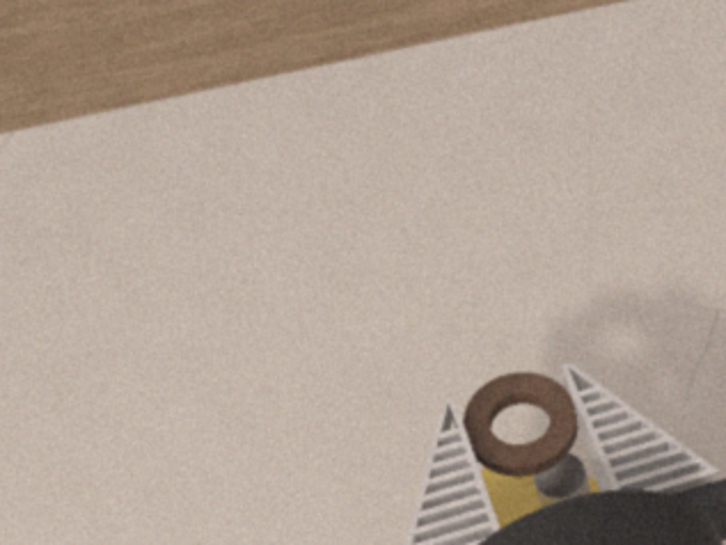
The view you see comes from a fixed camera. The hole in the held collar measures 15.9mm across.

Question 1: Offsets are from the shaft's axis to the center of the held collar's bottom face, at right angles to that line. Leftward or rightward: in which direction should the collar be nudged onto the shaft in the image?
Rightward

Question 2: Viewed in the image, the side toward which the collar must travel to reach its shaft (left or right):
Right

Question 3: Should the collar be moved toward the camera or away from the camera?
toward the camera

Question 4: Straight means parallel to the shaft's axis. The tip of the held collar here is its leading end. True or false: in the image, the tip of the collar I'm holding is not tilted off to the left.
False

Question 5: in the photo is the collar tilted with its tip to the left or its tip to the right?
left

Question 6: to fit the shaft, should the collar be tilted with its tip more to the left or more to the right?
right
